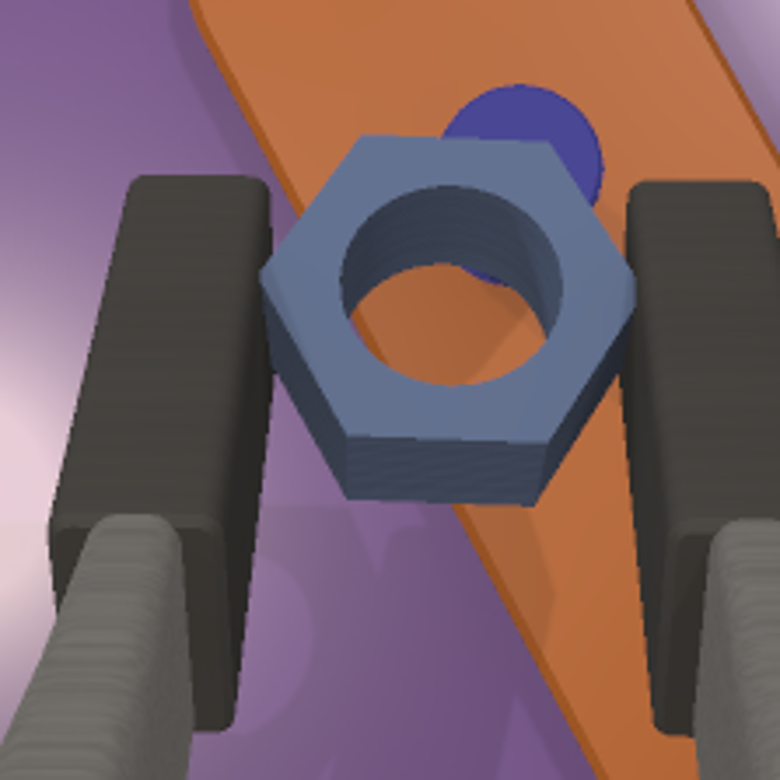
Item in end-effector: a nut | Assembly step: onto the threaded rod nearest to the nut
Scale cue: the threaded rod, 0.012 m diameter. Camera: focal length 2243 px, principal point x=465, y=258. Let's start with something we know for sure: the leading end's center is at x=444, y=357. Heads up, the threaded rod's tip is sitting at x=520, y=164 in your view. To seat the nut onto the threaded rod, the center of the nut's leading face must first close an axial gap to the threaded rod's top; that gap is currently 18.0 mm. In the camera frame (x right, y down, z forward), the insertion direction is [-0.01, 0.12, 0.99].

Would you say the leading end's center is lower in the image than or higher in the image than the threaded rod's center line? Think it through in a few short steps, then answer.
Leading end at x=444, y=357, threaded rod at x=520, y=164
Gap along the axis ≈ 18.0 mm
Pushed straight on, it lands at x=444, y=378
Its miss has a component of 214.2 px toward the bottom of the picture
Scale that way ≈ 14.26 px/mm
Offset = 214.2 / 14.26 = 15.0 mm
So: Lower
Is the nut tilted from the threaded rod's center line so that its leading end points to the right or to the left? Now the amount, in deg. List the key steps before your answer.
Leading end at x=444, y=357
10 mm back along its center line: x=451, y=285
If it were straight, that would be at x=444, y=343
The difference has a component of 7.2 px to the right
At about 17.53 px/mm, that's 7.2 / 17.53 = 0.4 mm
Its back end leans asin(0.4 / 10) = 2° that way, so its leading end points to the left
So: Left, 2°
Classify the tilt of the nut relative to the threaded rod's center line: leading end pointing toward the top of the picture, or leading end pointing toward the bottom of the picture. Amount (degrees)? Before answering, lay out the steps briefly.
Leading end at x=444, y=357
10 mm back along its center line: x=451, y=285
If it were straight, that would be at x=444, y=343
The difference has a component of 59.2 px toward the top of the picture
At about 17.45 px/mm, that's 59.2 / 17.45 = 3.4 mm
Its back end leans asin(3.4 / 10) = 20° that way, so its leading end points toward the bottom of the picture
So: Down, 20°
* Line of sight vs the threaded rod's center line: 10°
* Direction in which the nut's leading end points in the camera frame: [-0.05, 0.45, 0.89]
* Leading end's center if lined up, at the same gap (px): x=530, y=116
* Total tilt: 20°
